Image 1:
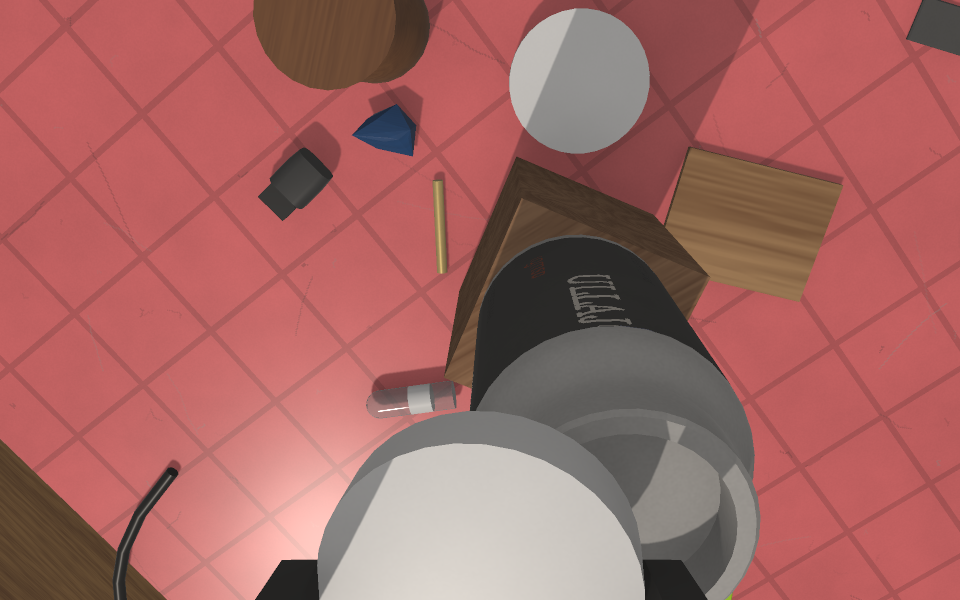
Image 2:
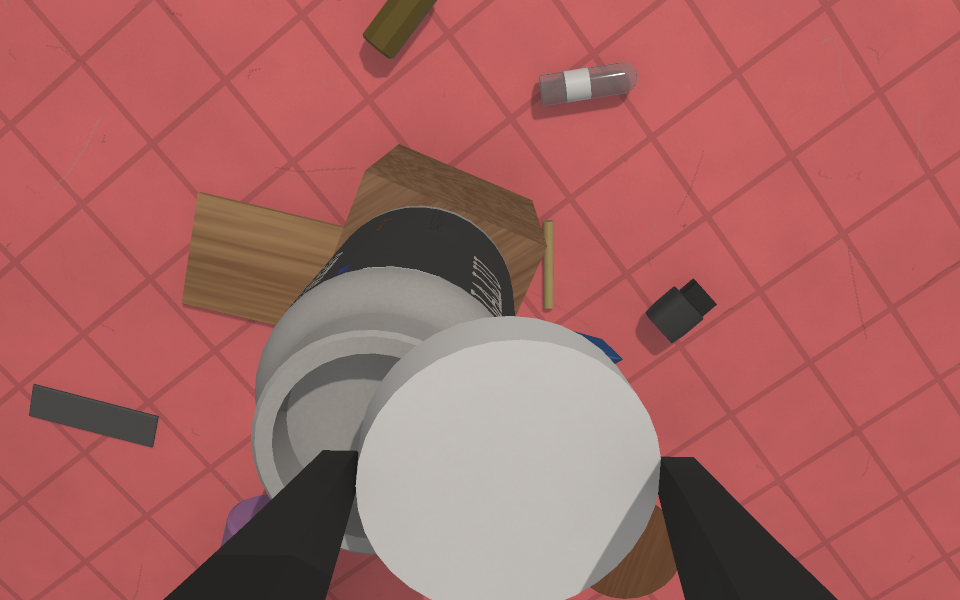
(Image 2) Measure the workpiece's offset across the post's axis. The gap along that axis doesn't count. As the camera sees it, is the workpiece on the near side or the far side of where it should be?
the near side
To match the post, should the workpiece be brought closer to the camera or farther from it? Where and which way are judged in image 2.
Farther
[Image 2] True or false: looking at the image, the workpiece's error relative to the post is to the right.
True
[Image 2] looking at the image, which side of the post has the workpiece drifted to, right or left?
right
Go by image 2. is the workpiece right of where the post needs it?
yes
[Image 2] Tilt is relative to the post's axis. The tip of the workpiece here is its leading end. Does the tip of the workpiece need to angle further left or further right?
Further right
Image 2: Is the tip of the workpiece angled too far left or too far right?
Too far left
